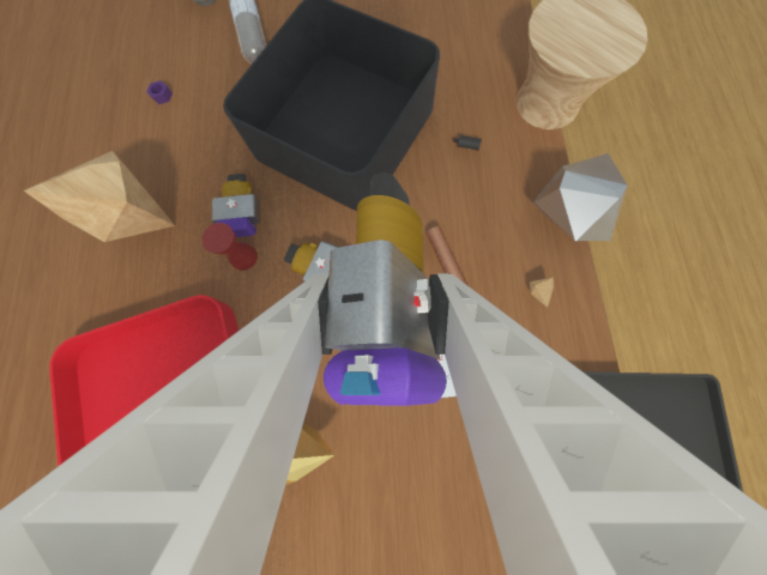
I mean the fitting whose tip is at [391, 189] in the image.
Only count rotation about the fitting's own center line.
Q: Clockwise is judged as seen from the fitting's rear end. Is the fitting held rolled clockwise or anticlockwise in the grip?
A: Anticlockwise
